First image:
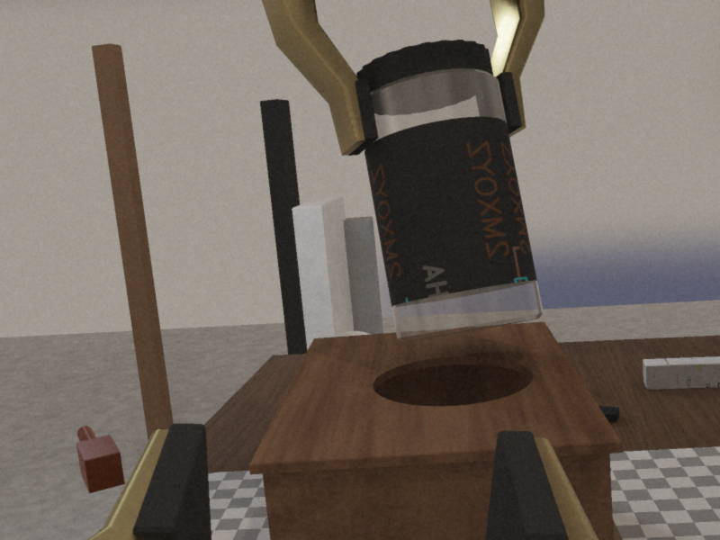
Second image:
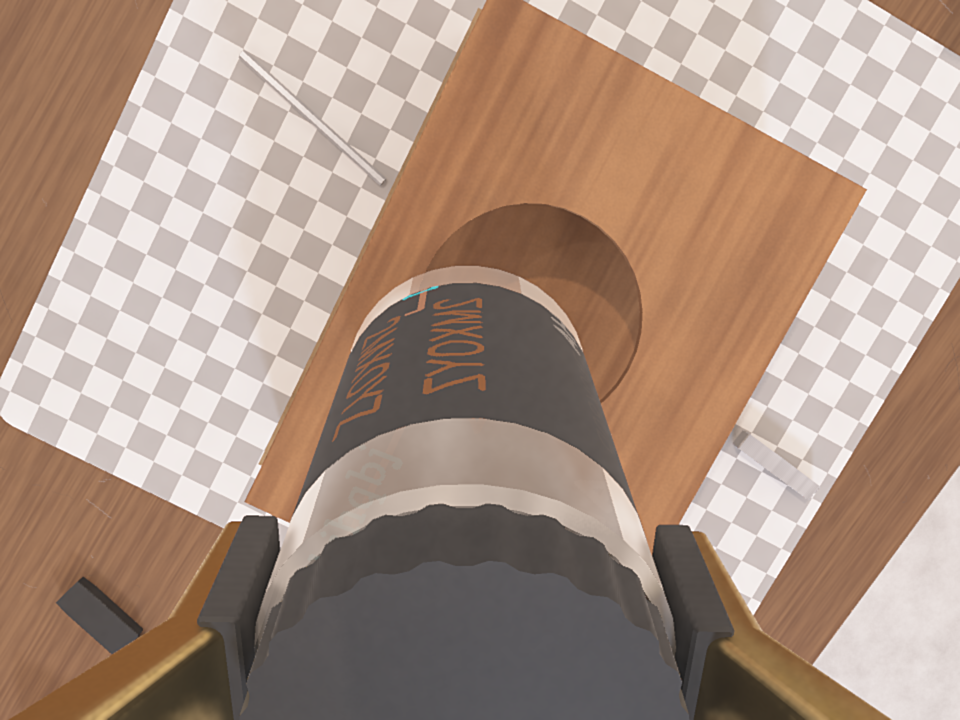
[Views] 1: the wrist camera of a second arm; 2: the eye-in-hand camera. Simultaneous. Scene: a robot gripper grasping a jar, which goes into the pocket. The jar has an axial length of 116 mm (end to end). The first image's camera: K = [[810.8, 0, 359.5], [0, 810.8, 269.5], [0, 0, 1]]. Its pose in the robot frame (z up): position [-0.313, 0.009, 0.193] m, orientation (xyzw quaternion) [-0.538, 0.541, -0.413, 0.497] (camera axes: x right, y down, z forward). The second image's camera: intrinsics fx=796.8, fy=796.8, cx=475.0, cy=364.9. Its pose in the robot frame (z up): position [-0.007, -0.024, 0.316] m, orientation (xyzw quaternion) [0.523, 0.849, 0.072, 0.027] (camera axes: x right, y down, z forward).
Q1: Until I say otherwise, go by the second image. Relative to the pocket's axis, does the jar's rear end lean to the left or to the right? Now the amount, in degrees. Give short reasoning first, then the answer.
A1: Leading end at (467, 376)
50 mm back along its center line: (466, 476)
If it were straight, that would be at (471, 416)
The difference has a component of 5.2 px to the left
At about 4.87 px/mm, that's 5.2 / 4.87 = 1.1 mm
Its rear end leans asin(1.1 / 50) = 1° that way, so its leading end points to the right
Answer: left, 1 degree
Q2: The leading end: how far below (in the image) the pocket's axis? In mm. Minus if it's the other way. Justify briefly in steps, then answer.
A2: Leading end at (467, 376), pocket at (529, 319)
Gap along the axis ≈ 14.4 mm
Pushed straight in, it lands at (466, 368)
Its miss has a component of 48.7 px toward the bottom of the picture
Scale that way ≈ 3.52 px/mm
Offset = 48.7 / 3.52 = 13.8 mm
Answer: 13.8
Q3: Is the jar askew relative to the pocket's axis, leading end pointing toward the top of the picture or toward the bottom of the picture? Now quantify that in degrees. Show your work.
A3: Leading end at (467, 376)
50 mm back along its center line: (466, 476)
If it were straight, that would be at (471, 416)
The difference has a component of 61.6 px toward the bottom of the picture
At about 4.74 px/mm, that's 61.6 / 4.74 = 13.0 mm
Its rear end leans asin(13.0 / 50) = 15° that way, so its leading end points toward the top of the picture
Answer: up, 15 degrees
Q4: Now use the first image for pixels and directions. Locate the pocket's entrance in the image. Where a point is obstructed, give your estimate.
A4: (451, 379)
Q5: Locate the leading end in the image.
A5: (470, 330)
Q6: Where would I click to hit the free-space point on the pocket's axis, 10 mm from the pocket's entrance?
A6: (450, 355)
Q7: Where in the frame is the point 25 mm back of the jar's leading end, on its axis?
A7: (459, 272)
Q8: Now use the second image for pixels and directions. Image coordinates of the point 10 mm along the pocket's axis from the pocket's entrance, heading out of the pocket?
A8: (533, 322)
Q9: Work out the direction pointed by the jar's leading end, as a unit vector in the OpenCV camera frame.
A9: [-0.01, -0.40, 0.92]
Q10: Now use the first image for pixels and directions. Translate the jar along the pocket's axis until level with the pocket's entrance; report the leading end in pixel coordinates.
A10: (472, 363)
